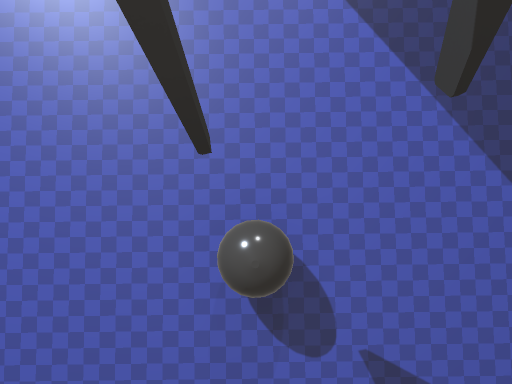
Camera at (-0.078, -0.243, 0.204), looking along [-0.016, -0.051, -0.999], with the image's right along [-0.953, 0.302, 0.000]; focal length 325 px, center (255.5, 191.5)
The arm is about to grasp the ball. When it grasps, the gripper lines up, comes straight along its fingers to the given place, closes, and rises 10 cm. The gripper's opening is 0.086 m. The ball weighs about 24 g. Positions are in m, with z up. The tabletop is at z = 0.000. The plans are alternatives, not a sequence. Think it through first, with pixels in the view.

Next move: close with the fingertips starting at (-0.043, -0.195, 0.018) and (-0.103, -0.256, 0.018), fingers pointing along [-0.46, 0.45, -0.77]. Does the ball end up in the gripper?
Open fingertips: (223, 310) and (291, 174)
Their height above the table: 0.018 m
Way in: clear.
The fingers overlap it by 0.021 m from their tips.
Width at the pads: 0.041 m
Once gripped, the pads press on it head-on.
Weight: about 24 g
Center of mass: (255, 257)
The pads can hold that.
Answer: Yes

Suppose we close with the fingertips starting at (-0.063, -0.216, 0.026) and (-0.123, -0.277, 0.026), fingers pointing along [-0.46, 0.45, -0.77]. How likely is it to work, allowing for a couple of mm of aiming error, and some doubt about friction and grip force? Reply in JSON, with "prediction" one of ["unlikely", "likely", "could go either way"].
Open fingertips: (245, 266) and (315, 125)
Their height above the table: 0.026 m
Way in: a finger hits the ball at (230, 262).
Answer: {"prediction": "unlikely"}

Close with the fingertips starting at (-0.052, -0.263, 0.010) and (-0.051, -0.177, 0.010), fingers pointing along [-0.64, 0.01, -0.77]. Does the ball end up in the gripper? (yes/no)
Open fingertips: (204, 191) and (246, 332)
Their height above the table: 0.010 m
Way in: clear.
The fingers overlap it by 0.012 m from their tips.
They only catch its edge, so the first finger pushes it aside.
Answer: no

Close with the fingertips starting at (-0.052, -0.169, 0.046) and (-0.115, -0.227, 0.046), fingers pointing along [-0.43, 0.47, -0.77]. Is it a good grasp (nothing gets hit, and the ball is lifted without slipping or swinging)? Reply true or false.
Open fingertips: (250, 376) and (339, 218)
Their height above the table: 0.046 m
Way in: clear.
Between the pads: nothing. They close 0.008 m to the side of it.
Answer: false

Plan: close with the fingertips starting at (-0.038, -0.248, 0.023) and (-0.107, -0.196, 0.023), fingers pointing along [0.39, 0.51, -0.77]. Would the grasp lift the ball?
Open fingertips: (185, 221) and (331, 274)
Their height above the table: 0.023 m
Way in: clear.
The fingers overlap it by 0.016 m from their tips.
Width at the pads: 0.040 m
Once gripped, the pads press on it about 15° from head-on.
Weight: about 24 g
Center of mass: (255, 257)
The pads can hold that.
Answer: Yes
